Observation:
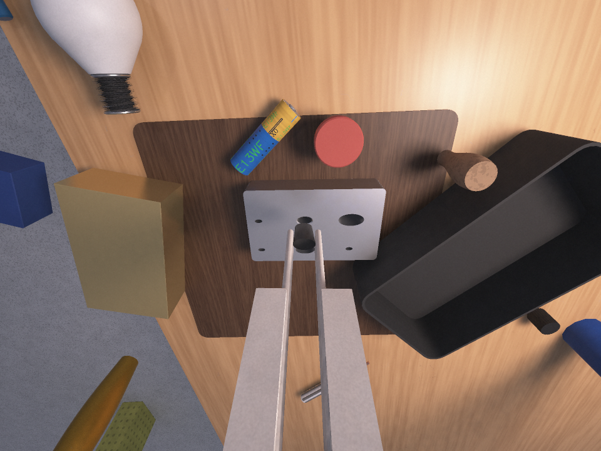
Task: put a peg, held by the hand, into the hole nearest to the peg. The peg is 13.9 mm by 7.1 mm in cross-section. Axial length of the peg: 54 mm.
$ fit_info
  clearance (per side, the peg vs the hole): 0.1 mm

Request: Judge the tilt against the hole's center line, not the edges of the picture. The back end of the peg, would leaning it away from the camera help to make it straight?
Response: Yes
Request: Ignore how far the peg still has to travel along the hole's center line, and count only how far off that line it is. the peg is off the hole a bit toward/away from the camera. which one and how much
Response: toward, 11.1 mm
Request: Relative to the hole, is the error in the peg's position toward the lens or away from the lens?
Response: Toward the lens
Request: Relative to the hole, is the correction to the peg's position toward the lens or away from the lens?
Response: Away from the lens
